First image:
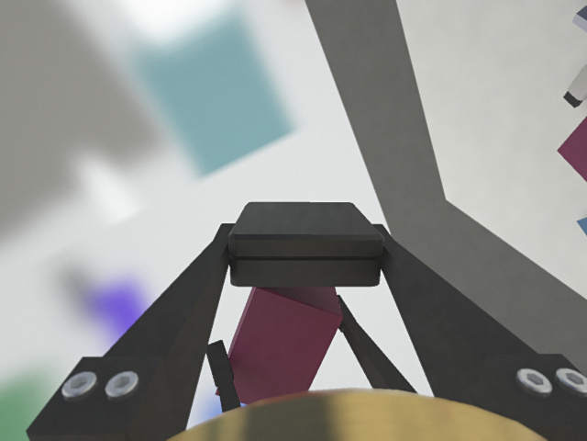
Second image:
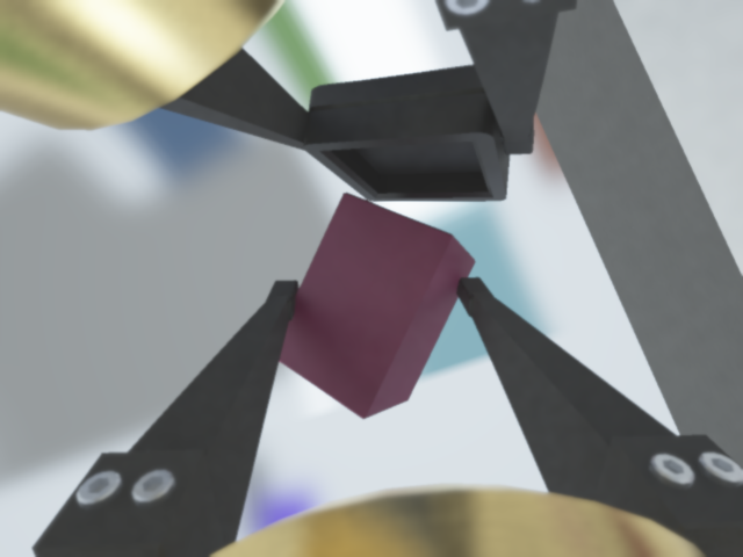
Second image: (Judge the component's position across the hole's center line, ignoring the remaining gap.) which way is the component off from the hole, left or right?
right
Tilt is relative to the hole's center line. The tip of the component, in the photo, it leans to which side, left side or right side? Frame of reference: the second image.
right
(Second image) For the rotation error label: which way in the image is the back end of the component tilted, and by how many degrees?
Left, 19°
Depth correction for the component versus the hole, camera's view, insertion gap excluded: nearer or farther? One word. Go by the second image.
nearer
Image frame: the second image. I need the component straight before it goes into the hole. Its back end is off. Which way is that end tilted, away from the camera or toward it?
Away from the camera.
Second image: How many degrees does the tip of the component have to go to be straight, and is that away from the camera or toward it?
6°, away from the camera
